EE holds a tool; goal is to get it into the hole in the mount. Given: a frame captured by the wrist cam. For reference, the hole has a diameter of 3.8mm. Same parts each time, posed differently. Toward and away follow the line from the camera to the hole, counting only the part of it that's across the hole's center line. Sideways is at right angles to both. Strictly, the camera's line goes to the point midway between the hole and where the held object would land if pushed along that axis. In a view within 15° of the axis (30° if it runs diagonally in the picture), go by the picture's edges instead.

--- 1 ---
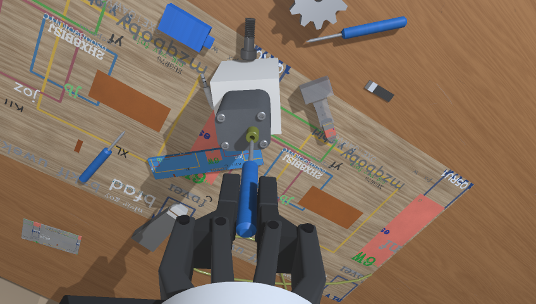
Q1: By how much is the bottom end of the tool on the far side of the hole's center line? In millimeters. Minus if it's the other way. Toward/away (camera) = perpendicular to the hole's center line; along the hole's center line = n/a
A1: 2
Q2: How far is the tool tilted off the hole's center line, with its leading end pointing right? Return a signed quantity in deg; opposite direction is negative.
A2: -2
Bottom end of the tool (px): (251, 140)

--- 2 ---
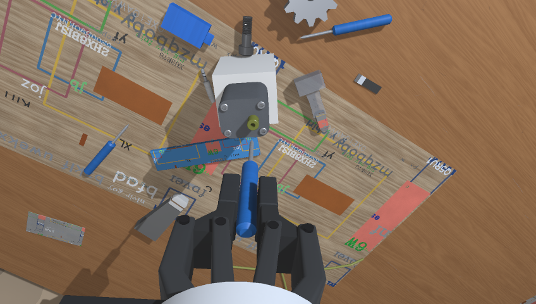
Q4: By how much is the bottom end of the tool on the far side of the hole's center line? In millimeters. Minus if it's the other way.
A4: 0
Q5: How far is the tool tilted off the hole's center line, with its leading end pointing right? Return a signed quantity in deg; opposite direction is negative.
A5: 0
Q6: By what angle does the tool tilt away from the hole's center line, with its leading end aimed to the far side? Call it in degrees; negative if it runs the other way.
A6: 0
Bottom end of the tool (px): (251, 140)

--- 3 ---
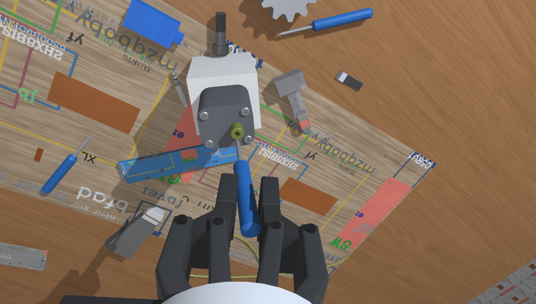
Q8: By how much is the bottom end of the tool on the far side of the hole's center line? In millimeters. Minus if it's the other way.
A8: 3
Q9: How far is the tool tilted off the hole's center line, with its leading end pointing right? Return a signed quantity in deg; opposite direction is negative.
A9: -2
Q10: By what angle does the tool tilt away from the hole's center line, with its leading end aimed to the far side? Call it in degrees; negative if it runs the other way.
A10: 0
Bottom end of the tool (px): (236, 139)

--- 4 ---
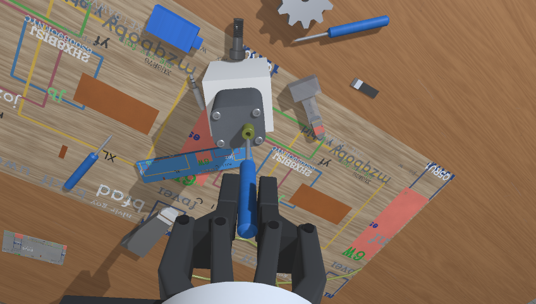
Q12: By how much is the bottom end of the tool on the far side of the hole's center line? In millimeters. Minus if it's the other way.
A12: 1
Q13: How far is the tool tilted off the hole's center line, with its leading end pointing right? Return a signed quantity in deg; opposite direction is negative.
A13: 0
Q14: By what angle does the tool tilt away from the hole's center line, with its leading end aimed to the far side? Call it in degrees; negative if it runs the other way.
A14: -2
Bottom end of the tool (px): (247, 138)

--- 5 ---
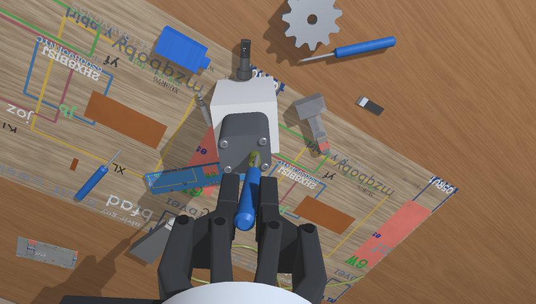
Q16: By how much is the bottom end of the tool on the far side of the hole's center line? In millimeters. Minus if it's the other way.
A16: -8
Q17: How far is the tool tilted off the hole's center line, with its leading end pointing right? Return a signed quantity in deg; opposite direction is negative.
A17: 4
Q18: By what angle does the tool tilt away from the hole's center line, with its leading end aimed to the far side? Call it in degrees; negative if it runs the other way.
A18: 11
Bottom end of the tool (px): (257, 154)

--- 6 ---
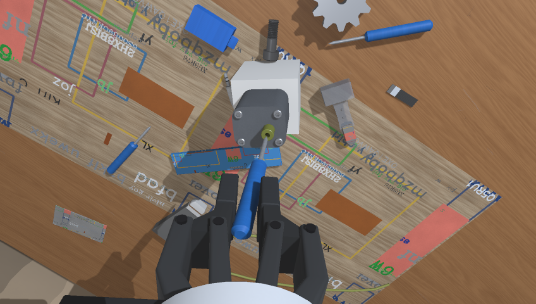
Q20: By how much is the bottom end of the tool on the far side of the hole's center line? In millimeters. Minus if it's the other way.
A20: -1
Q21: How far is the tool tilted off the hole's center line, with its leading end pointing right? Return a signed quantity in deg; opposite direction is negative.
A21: 0
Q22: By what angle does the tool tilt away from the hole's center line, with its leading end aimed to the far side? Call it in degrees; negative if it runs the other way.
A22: -4
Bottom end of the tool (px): (266, 136)

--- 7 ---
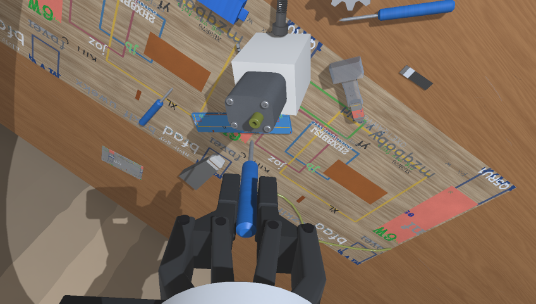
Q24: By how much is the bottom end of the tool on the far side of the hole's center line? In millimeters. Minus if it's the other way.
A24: -6
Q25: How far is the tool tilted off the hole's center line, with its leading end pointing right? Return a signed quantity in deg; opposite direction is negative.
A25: -11
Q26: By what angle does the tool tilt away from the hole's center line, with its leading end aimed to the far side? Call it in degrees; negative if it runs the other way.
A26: 18
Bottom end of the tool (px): (251, 140)
